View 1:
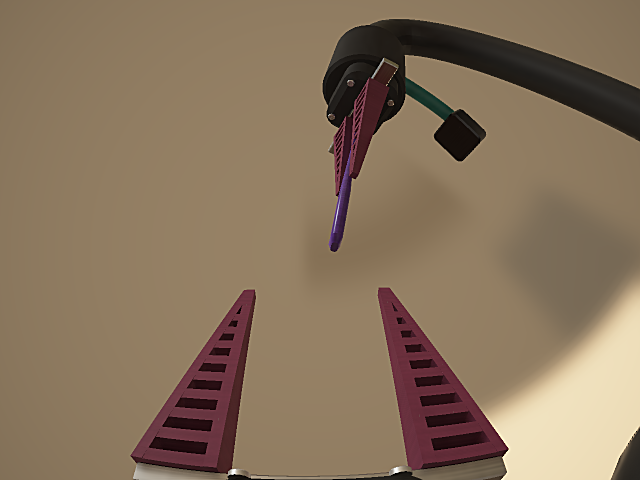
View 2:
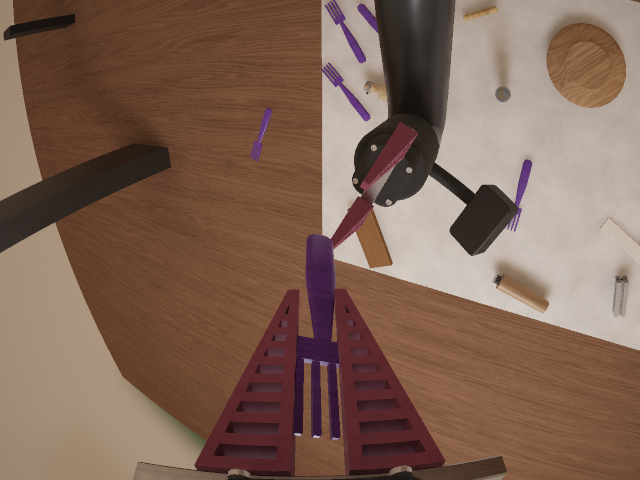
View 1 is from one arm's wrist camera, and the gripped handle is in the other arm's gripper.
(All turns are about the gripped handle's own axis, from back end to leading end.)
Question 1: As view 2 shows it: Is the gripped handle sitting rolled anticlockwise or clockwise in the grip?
clockwise
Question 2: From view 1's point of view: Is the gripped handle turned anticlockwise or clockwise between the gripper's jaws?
anticlockwise
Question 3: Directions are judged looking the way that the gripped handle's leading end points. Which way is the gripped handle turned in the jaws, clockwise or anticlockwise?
clockwise
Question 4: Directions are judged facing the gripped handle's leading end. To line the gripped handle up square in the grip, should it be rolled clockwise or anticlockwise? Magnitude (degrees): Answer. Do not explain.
clockwise, 15°
